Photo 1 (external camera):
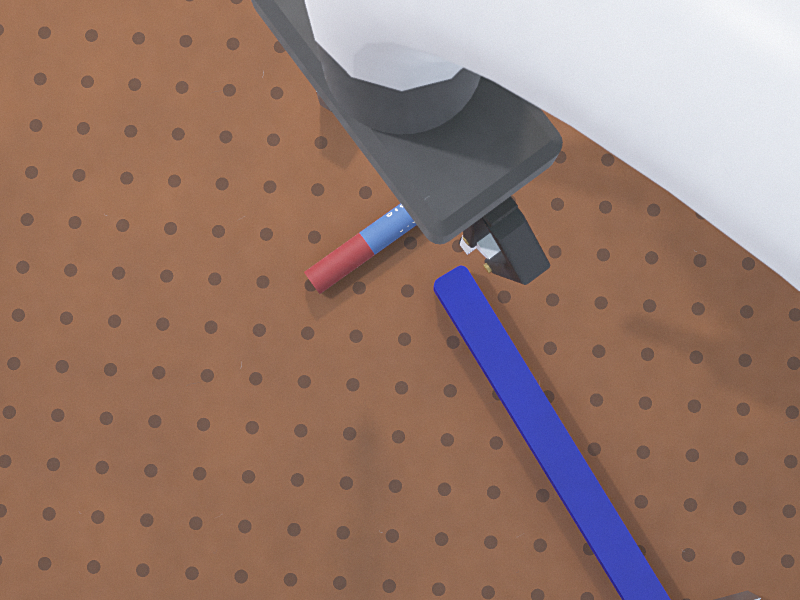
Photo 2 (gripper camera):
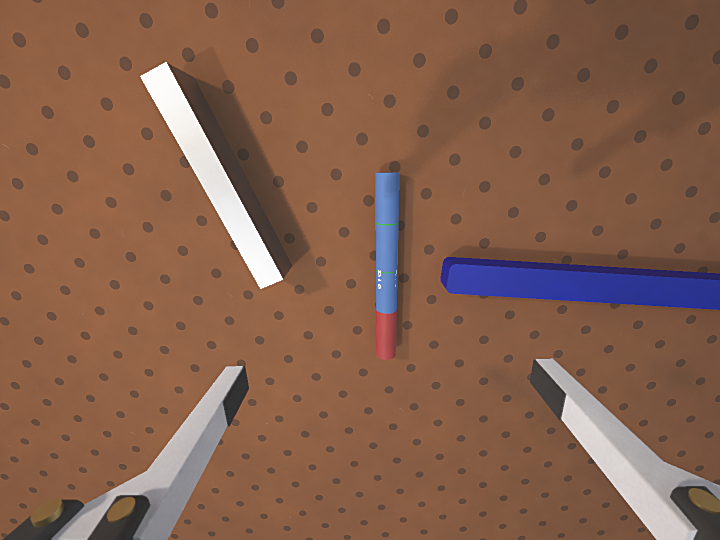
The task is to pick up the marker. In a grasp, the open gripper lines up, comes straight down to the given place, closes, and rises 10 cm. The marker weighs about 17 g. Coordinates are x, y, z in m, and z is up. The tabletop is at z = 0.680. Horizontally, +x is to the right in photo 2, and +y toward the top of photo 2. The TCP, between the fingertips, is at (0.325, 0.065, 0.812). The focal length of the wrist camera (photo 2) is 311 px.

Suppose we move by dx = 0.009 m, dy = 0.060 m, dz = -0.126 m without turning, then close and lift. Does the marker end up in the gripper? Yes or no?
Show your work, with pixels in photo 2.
Open fingertips: (316, 185) and (465, 179)
Their height above the table: 0.006 m
Way in: clear.
The fingers overlap it by 0.010 m from their tips.
Width at the pads: 0.015 m
Once gripped, the pads press on it head-on.
Weight: about 17 g
Center of mass: (386, 272), 0.064 m horizontally from the middle of where it's gripped
The pads can hold that.
Answer: Yes
